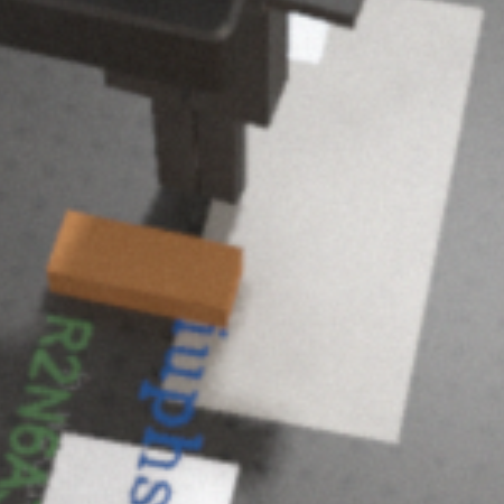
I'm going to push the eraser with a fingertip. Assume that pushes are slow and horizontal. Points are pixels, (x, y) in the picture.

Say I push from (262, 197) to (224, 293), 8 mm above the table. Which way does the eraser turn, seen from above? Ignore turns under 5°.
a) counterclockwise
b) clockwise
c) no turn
b
